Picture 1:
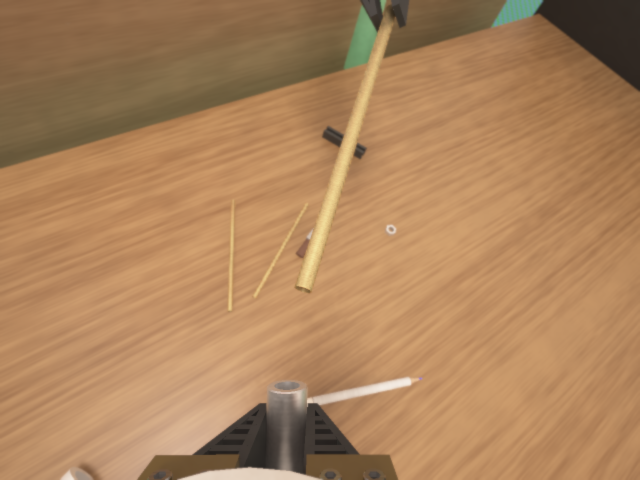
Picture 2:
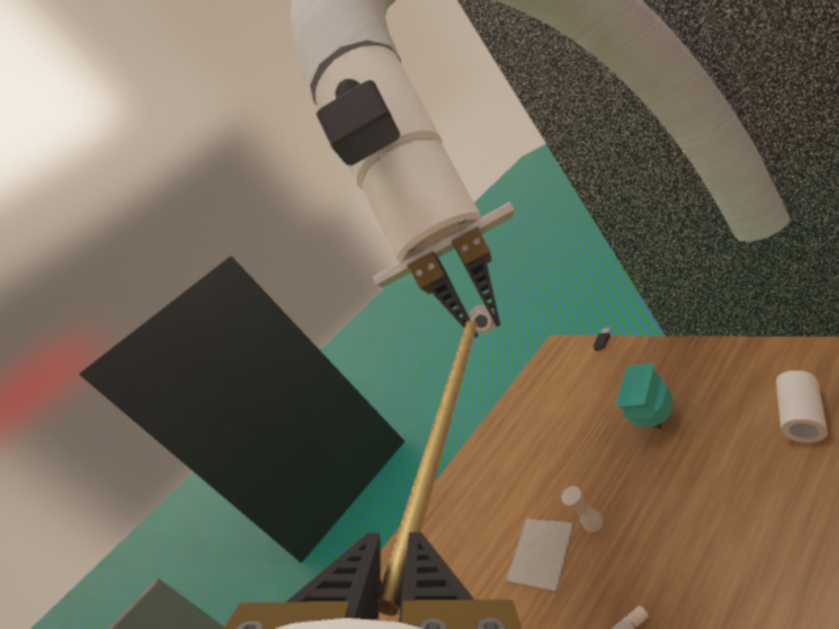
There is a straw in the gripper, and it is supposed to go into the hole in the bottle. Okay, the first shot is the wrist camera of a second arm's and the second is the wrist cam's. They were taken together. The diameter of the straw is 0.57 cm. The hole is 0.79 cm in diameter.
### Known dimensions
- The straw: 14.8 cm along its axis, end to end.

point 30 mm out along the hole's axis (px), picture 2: [480, 322]
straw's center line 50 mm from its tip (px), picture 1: [342, 165]
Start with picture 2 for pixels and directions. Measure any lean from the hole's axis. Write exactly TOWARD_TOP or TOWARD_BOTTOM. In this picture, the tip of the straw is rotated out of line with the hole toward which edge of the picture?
TOWARD_TOP
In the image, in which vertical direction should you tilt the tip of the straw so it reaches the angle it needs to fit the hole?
Down
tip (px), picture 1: [302, 289]
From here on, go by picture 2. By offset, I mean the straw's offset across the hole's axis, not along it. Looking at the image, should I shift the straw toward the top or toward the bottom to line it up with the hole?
Shift it toward the top of the image.
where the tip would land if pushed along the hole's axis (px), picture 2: [473, 323]
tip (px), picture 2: [471, 325]
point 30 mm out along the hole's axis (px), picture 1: [288, 286]
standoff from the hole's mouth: 29 mm
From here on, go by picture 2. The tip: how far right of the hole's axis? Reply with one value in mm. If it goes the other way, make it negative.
-4
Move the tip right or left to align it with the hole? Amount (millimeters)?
right, 4 mm
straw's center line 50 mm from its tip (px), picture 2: [456, 376]
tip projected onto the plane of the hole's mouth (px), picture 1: [301, 386]
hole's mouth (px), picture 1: [287, 385]
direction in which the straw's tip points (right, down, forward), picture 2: [0.23, -0.41, 0.88]
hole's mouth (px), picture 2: [481, 321]
